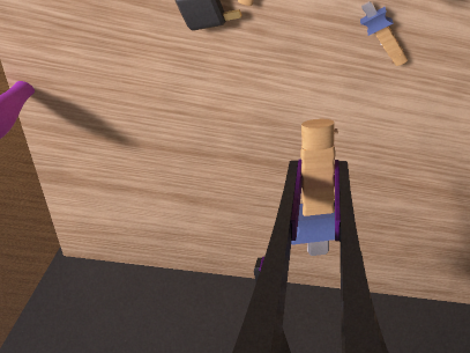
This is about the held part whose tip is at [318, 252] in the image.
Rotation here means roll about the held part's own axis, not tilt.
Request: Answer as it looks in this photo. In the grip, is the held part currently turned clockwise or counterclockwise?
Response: Counterclockwise
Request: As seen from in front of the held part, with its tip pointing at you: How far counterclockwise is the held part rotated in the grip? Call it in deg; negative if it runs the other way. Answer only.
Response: -8.8
